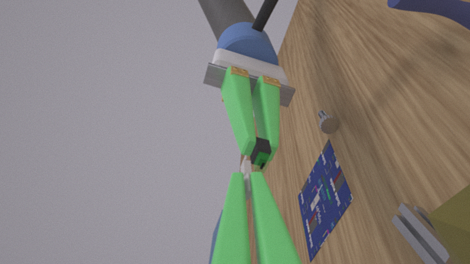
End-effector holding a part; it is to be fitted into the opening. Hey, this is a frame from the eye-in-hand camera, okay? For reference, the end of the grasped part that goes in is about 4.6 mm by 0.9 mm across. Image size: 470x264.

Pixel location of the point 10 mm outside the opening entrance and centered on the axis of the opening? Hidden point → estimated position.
[264, 176]
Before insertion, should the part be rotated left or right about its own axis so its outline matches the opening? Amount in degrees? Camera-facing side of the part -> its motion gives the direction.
Unclear from this view: somewhere between 25.0° left and 17.0° right. I'd look again from closer, or from another side.
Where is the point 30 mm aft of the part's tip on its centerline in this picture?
[247, 190]
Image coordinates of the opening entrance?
[262, 166]
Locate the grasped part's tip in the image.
[244, 157]
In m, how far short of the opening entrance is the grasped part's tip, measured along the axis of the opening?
0.001 m
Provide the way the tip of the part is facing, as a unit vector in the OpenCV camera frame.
[-0.02, -0.53, 0.85]
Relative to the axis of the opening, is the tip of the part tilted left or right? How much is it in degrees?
0.0°
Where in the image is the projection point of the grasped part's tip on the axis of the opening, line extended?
[262, 166]
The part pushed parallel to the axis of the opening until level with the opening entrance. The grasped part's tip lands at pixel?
[244, 157]
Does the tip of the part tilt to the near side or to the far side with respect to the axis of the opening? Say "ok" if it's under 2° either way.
ok
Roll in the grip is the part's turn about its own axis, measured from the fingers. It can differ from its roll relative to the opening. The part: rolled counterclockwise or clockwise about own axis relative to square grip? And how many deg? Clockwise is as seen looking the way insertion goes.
Hard to tell from this view: somewhere between 55.0° clockwise and 13.0° clockwise. I'd look again from closer, or from another side.
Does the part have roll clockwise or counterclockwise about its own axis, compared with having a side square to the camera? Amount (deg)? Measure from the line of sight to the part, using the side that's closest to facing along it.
Hard to tell from this view: probably between 29.0° clockwise and 13.0° counterclockwise. A closer look or another angle would help.
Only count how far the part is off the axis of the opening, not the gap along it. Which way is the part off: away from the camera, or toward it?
toward
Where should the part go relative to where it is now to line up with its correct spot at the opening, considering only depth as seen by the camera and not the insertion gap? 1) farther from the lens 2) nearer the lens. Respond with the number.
1
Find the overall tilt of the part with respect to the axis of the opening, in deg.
0.0°
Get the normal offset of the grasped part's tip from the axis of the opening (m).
0.013 m
